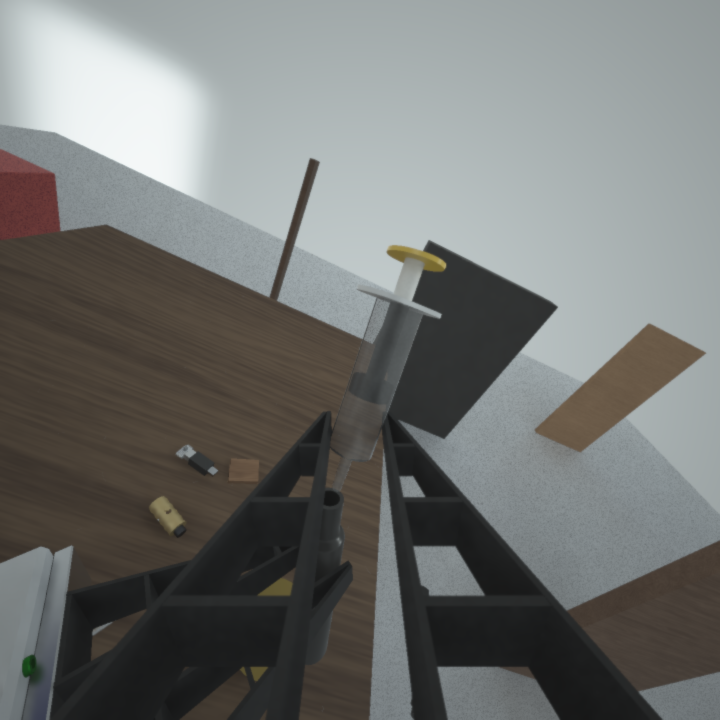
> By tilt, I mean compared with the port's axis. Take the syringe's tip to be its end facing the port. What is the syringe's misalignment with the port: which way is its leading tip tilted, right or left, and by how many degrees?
Left, 10 degrees

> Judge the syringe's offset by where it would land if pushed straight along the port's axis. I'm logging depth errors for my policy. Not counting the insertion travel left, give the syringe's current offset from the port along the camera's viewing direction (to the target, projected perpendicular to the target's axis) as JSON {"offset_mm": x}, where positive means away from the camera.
{"offset_mm": -1.7}

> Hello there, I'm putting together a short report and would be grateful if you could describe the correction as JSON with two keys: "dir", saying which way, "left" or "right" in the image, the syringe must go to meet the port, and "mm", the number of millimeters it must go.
{"dir": "left", "mm": 2.1}

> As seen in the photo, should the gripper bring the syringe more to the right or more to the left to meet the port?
It should bring it more to the left.

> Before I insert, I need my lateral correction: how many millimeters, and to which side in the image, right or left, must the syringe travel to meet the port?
2.1 mm, left

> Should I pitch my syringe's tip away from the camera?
Yes.

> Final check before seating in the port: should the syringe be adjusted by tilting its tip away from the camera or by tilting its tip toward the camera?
It should be adjusted by tilting its tip 7° away from the camera.
